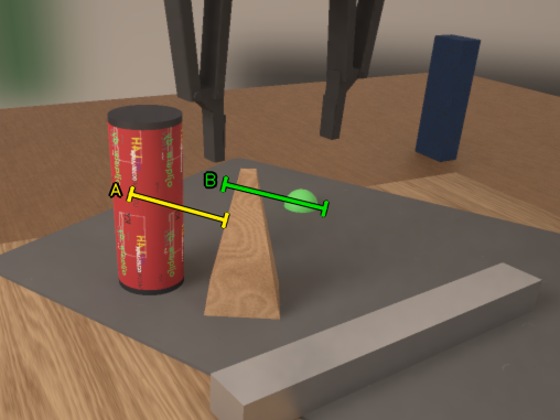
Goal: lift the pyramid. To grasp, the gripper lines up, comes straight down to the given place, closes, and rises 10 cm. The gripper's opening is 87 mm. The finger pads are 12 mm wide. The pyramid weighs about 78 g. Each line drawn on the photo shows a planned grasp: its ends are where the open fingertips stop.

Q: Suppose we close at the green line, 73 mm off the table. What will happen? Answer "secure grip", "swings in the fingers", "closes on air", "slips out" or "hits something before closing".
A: closes on air
